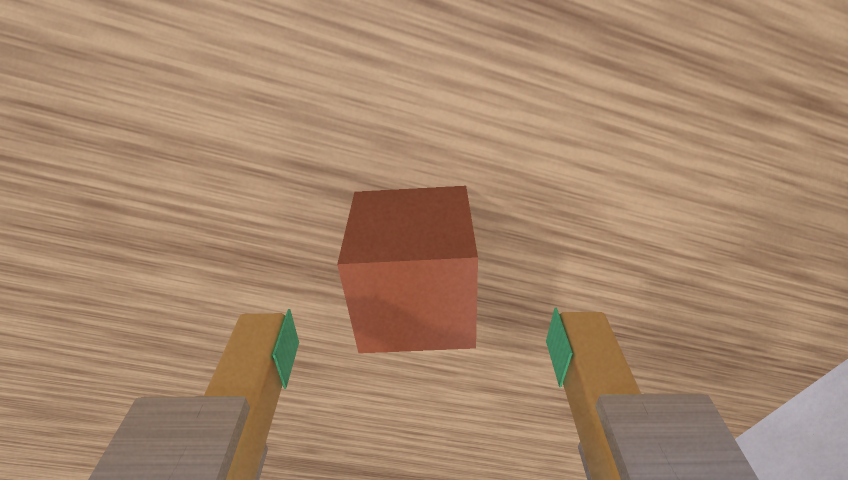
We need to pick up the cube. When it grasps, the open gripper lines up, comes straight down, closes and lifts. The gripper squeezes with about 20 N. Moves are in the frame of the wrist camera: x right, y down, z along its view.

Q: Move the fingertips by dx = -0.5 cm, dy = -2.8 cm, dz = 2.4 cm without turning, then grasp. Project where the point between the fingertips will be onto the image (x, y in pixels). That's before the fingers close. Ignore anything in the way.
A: [409, 226]

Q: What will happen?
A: It's held firmly, and lifts cleanly.
